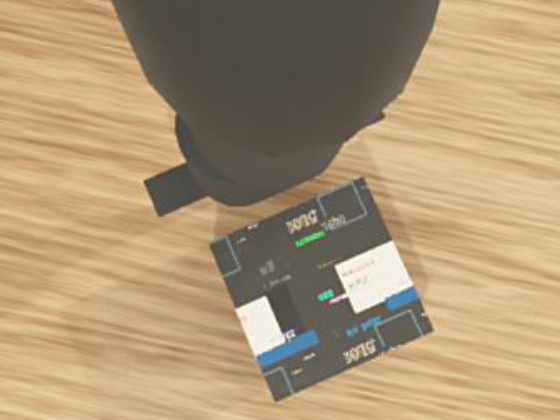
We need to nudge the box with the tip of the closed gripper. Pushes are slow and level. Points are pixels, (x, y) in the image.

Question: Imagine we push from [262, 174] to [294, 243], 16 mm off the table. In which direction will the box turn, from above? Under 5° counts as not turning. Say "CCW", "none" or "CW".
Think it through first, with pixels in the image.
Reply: In the image, it goes mostly down.
The center of mass is at [315, 286].
The push's line passes through the center of mass.
Pushing down, through the center of mass, slides it with almost no turn.
Answer: none
